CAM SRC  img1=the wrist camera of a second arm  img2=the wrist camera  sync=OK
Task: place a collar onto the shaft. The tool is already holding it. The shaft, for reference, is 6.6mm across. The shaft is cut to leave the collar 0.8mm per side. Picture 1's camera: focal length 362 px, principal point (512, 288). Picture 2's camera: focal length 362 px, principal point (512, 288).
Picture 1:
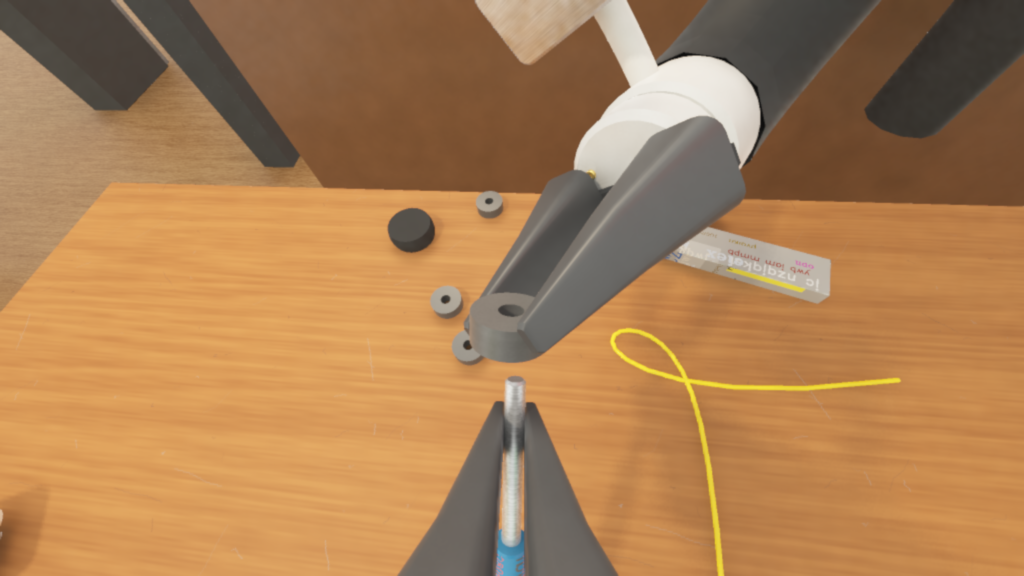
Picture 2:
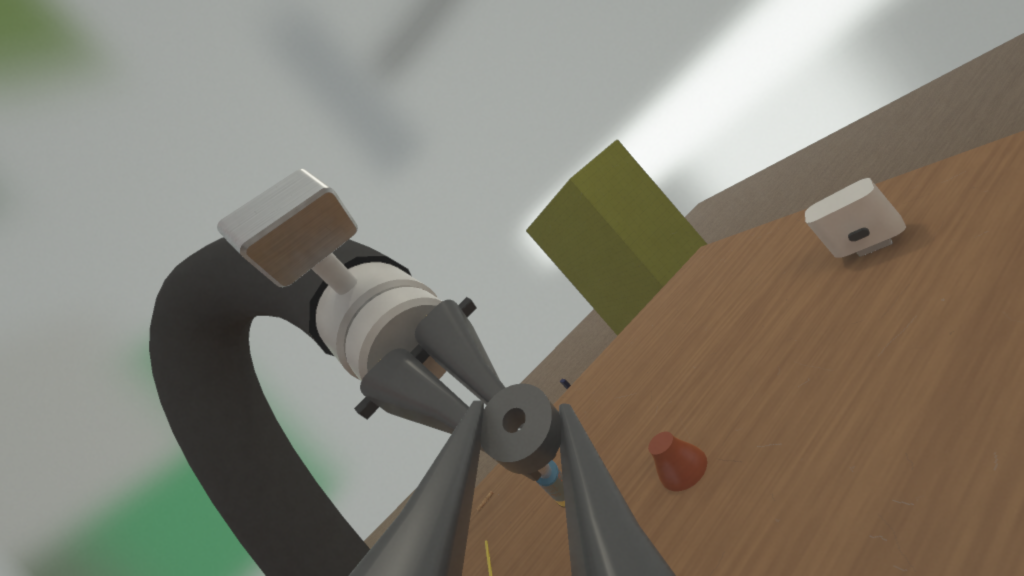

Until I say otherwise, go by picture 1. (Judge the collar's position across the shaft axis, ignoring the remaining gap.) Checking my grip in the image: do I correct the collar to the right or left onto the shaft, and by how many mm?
Right, 2.3 mm
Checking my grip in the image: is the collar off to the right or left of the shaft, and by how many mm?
Left, 2.3 mm
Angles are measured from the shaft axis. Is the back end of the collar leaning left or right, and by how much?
Right, 2°
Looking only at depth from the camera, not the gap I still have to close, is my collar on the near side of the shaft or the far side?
It's on the far side.
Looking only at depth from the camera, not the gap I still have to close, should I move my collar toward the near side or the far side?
Toward the near side.
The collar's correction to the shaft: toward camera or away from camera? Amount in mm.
Toward camera, 6.0 mm.
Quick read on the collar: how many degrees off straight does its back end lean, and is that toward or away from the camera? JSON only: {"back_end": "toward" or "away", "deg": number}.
{"back_end": "toward", "deg": 14}
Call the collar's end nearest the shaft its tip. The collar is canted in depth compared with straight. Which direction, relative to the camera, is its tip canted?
Away from the camera
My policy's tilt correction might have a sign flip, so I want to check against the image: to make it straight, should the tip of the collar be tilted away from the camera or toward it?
The tip should be tilted toward the camera.
